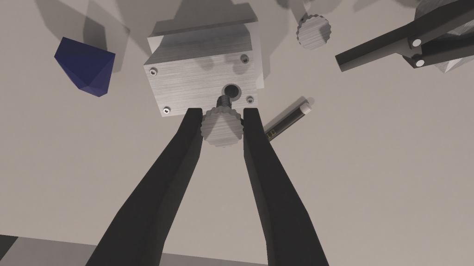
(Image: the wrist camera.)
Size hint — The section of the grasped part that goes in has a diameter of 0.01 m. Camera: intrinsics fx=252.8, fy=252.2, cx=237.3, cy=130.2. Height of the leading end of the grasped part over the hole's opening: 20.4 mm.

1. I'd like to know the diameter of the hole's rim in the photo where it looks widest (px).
15
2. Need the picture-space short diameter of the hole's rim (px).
13
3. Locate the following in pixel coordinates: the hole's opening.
x=231, y=92
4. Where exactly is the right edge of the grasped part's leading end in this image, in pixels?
x=231, y=101
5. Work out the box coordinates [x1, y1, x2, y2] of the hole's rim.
[224, 86, 238, 99]
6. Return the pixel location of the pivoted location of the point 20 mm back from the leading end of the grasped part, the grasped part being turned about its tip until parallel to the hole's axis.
x=223, y=117
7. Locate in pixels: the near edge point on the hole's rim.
x=231, y=86
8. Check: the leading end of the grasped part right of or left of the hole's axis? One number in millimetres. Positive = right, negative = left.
-4.4
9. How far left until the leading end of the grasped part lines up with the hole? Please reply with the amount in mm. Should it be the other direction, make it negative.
-4.4
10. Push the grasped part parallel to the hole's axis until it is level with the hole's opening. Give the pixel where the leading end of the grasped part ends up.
x=225, y=87
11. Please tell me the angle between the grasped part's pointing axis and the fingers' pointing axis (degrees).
0.2
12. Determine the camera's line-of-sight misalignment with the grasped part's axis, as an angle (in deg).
29.1
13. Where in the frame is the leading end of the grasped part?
x=224, y=101
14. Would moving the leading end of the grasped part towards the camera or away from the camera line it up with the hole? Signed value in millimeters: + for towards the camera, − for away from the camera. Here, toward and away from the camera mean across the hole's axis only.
-3.9
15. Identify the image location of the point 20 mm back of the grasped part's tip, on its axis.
x=223, y=117
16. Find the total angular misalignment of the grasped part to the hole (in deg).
0.1
